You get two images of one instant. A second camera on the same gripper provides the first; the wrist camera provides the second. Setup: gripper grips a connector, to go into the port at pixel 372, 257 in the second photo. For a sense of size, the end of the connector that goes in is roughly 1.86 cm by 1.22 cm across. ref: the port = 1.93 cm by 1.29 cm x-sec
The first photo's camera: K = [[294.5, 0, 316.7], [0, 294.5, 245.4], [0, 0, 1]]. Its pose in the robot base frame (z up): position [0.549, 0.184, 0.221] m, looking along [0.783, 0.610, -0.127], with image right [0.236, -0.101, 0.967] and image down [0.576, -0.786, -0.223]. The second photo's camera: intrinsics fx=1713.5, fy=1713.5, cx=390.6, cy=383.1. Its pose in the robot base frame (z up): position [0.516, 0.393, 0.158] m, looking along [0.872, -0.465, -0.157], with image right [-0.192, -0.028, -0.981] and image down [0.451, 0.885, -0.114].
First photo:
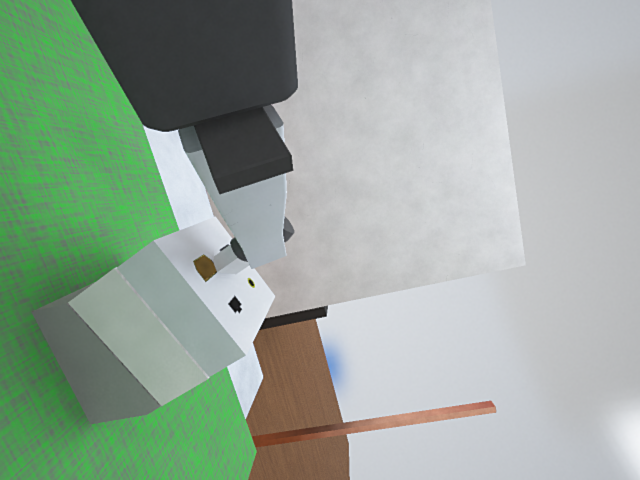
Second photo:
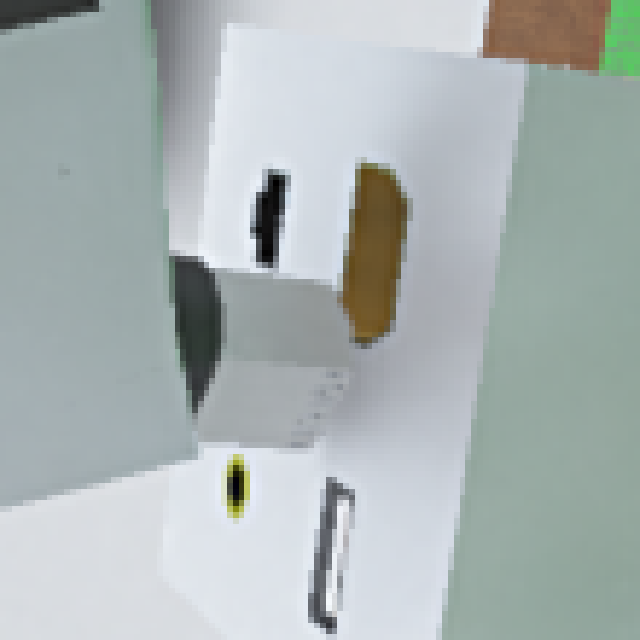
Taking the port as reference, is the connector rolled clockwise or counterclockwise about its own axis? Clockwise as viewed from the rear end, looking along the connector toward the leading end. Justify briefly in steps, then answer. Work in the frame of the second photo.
Across its leading end, its midline runs from [289, 432] to [349, 317]
Matched to the port, that would run from [304, 452] to [333, 299]
So it's rolled about 30° clockwise
Final answer: clockwise
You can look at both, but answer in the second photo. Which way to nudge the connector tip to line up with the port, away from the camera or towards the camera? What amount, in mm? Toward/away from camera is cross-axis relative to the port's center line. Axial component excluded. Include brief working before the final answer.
The second photo: leading end at [318, 376], port at [372, 257]
The first photo: leading end at [223, 265], port at [205, 266]
Let g be the gap along the axis, d the offset away from the second photo's camera, and s the offset downward in the second photo
s ≈ 14.1 mm
In the second photo it looks 5.2 mm out along the axis: 0.89 g + 0.46 d - 0.02 s = 5.2
In the first photo it looks 5.9 mm across the axis (down is positive): 0.98 d - 0.19 s = 5.9
Solving: g = 1.6 mm, d = 8.8 mm
Final answer: towards, 8.8 mm
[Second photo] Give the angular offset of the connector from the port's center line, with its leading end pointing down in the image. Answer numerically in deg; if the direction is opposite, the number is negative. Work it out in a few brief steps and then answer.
Leading end at [318, 376]
10 mm back along its center line: [241, 368]
If it were straight, that would be at [240, 372]
The difference has a component of 4.5 px up in the image
At about 8.71 px/mm, that's 4.5 / 8.71 = 0.5 mm
Its rear end leans asin(0.5 / 10) = 3° that way, so its leading end points down in the image
Final answer: 3
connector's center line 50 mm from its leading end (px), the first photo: [283, 223]
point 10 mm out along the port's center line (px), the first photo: [218, 258]
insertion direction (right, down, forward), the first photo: [-0.83, 0.53, 0.20]
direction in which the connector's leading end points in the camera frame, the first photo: [-0.81, 0.53, 0.25]
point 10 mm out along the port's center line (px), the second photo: [293, 250]
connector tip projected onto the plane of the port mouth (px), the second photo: [331, 377]
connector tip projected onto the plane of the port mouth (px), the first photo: [221, 266]
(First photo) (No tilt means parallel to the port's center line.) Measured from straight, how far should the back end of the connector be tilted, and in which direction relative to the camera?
3°, away from the camera
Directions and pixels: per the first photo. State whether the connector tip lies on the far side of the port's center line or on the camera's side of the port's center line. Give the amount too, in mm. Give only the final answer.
far side, 15.6 mm
